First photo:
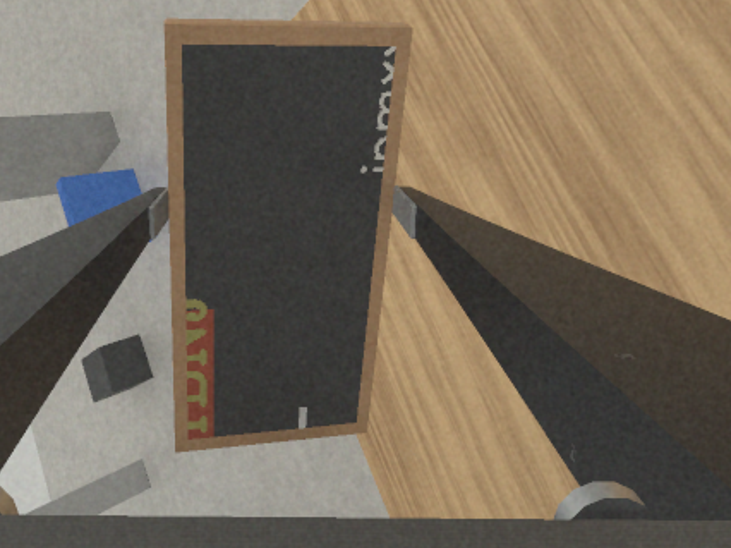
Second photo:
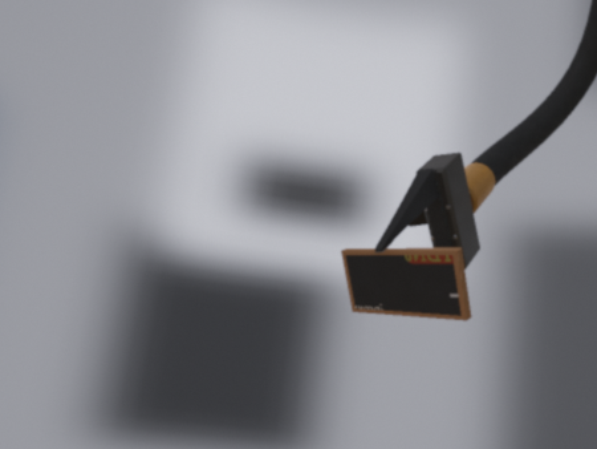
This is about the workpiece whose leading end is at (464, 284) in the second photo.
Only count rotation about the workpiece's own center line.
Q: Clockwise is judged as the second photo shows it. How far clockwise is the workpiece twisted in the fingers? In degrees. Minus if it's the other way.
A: 10.8

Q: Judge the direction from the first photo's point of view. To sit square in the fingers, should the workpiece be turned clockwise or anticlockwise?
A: clockwise
